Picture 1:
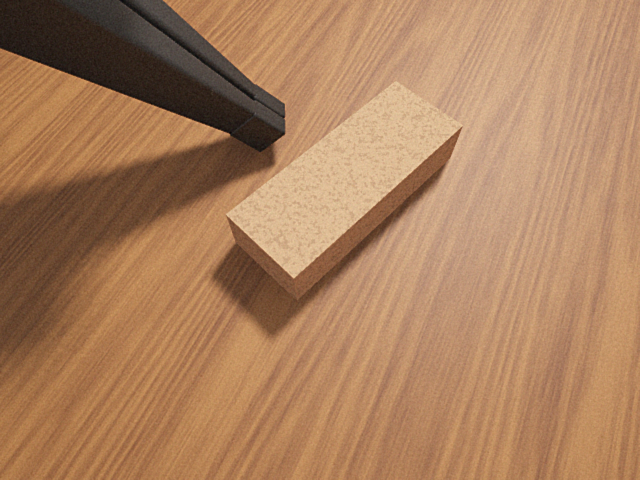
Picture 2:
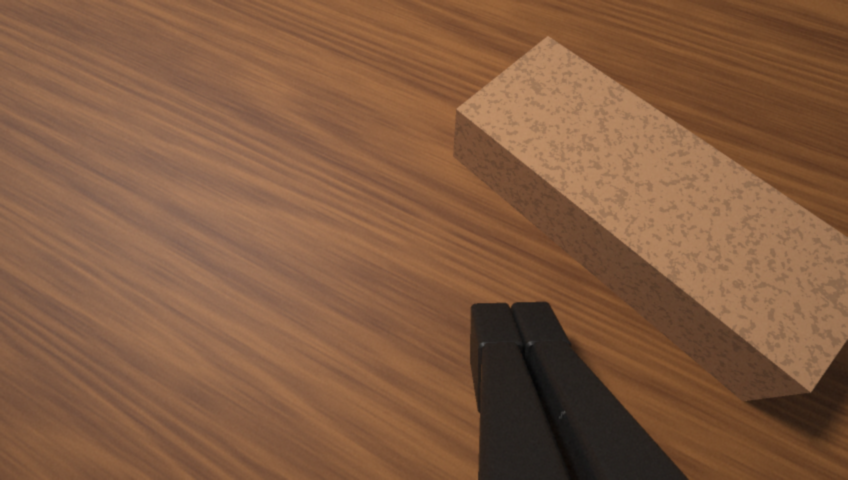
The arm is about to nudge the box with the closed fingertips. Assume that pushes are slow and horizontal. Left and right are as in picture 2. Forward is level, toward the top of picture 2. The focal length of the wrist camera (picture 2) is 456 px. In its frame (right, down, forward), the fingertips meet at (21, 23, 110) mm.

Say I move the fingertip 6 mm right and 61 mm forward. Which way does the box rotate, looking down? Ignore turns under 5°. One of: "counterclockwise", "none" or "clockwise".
clockwise
